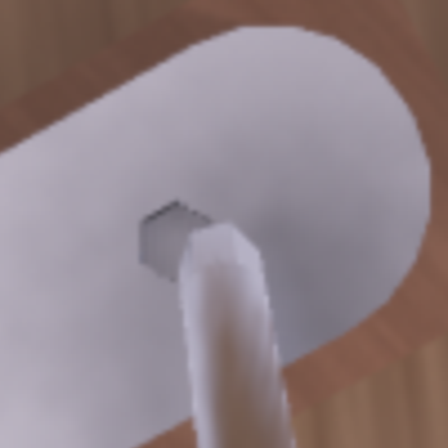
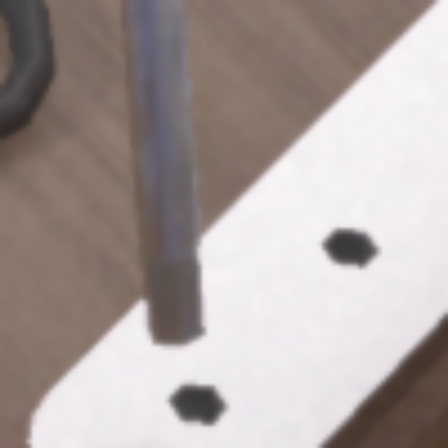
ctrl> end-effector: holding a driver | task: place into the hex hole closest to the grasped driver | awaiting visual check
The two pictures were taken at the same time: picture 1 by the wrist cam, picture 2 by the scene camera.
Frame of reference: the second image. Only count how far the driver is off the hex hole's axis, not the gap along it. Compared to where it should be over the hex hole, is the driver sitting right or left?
left
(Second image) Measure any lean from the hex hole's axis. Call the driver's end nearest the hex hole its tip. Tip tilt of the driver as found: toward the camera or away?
As found, the tip is tilted 12° toward the camera.
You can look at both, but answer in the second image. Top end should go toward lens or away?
toward
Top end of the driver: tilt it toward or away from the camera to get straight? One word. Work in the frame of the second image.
toward
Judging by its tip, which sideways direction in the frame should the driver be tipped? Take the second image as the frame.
Left
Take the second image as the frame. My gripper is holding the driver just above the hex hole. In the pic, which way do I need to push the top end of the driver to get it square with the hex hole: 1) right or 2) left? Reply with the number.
1
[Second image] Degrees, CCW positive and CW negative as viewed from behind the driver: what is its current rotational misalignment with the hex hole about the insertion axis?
-14°
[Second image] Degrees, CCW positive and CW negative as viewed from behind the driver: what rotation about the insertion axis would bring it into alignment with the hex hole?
14°
